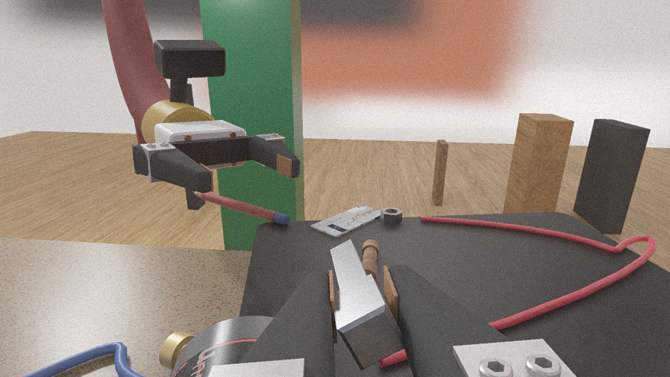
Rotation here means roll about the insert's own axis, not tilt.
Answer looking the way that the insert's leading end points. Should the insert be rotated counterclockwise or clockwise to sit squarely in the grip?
Clockwise

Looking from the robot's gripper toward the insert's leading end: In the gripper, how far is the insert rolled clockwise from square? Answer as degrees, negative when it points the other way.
-23

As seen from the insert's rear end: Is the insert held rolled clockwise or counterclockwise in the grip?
Counterclockwise
